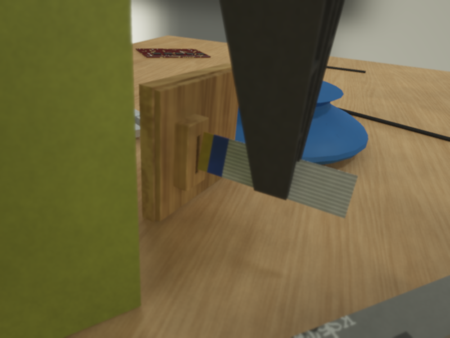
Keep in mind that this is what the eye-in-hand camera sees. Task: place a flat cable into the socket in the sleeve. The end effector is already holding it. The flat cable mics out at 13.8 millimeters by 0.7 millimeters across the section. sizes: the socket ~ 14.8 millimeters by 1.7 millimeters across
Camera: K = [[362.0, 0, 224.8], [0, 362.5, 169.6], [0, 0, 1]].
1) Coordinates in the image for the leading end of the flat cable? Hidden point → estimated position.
(201, 150)

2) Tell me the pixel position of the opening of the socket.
(197, 155)

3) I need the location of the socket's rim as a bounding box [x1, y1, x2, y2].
[195, 135, 200, 173]

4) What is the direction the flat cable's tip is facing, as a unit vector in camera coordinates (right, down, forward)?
[-0.88, -0.29, 0.38]

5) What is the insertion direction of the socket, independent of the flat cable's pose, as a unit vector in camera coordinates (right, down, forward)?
[-0.86, -0.29, 0.42]

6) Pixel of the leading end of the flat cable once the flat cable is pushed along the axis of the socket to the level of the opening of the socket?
(195, 148)

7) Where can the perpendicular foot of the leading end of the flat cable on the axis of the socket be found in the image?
(203, 156)

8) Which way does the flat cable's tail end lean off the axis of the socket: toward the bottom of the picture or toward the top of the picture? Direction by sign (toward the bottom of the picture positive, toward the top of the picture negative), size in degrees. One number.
-1

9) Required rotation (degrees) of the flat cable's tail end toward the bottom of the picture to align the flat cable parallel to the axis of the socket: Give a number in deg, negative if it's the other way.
1

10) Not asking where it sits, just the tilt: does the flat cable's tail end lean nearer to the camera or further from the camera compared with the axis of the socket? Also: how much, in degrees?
3° further

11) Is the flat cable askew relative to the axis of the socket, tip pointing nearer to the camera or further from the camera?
Nearer

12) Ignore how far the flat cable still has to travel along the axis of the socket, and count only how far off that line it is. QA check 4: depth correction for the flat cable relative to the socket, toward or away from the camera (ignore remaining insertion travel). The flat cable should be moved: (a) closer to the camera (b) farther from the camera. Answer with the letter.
b

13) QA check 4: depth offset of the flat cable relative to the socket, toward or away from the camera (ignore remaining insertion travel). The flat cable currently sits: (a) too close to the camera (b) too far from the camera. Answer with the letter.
a

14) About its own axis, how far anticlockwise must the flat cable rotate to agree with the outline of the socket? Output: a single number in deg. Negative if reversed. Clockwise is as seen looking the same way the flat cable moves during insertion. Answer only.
12

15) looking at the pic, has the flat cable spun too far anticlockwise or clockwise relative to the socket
clockwise

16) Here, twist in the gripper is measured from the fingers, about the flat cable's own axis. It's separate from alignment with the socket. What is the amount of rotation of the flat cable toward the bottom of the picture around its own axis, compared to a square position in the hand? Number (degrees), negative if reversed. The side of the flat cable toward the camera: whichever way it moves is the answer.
-29
